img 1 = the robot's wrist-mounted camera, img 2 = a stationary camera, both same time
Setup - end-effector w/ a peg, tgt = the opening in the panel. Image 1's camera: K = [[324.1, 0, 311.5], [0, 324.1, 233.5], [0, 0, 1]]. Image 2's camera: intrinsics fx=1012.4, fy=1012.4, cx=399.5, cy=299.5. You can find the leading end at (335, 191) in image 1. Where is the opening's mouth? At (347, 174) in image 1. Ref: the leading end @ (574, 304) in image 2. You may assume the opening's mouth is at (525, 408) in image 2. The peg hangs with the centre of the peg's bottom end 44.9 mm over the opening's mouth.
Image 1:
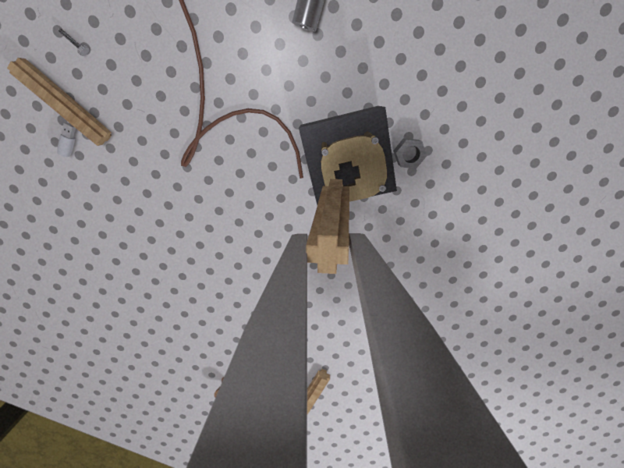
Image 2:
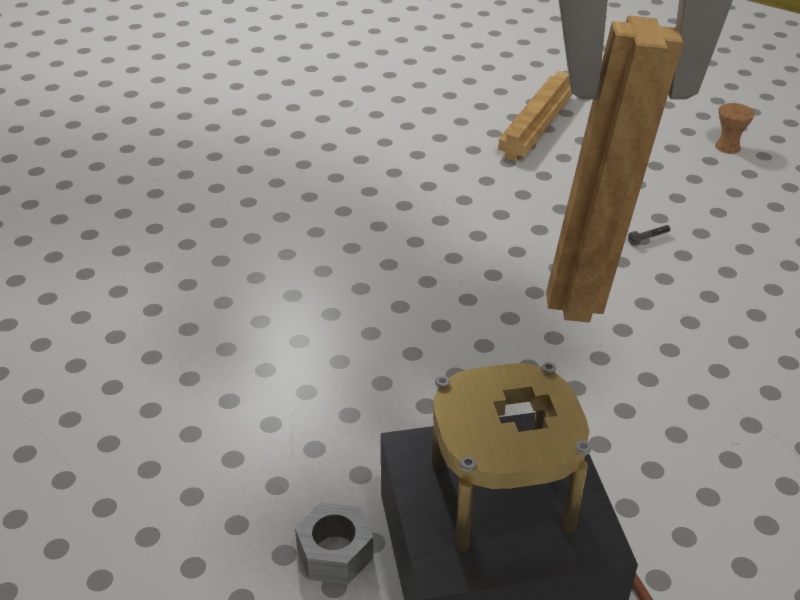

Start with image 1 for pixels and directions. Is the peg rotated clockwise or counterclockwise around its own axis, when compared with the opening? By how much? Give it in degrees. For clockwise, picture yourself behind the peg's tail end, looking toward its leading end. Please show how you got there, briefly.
Across its leading end, its midline runs from (323, 191) to (348, 192)
Matched to the opening, that would run from (324, 194) to (348, 189)
So it's rolled about 13° clockwise
Answer: clockwise, 13°

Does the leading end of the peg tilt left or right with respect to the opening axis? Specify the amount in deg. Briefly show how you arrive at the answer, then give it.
Leading end at (335, 191)
50 mm back along its center line: (332, 219)
If it were straight, that would be at (340, 218)
The difference has a component of 8.8 px left
At about 1.97 px/mm, that's 8.8 / 1.97 = 4.5 mm
Its tail end leans asin(4.5 / 50) = 5° that way, so its leading end points right
Answer: right, 5°

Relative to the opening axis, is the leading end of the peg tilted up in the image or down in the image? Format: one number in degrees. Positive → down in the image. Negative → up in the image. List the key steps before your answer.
Leading end at (335, 191)
50 mm back along its center line: (332, 219)
If it were straight, that would be at (340, 218)
The difference has a component of 1.4 px down in the image
At about 1.85 px/mm, that's 1.4 / 1.85 = 0.8 mm
Its tail end leans asin(0.8 / 50) = 1° that way, so its leading end points up in the image
Answer: -1

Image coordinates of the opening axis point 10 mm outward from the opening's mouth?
(348, 177)

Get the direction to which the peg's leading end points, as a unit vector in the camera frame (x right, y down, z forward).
[0.11, -0.40, 0.91]

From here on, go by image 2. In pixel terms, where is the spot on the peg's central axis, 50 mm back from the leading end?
(611, 164)

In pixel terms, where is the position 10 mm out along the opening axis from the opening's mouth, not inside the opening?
(527, 387)

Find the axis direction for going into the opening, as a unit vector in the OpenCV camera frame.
[-0.01, 0.77, 0.64]

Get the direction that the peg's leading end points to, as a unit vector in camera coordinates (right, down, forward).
[-0.10, 0.77, 0.63]

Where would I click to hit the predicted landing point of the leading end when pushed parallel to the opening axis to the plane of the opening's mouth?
(558, 407)

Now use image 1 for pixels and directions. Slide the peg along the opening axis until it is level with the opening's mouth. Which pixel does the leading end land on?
(333, 176)

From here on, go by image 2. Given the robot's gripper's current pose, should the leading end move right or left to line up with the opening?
left
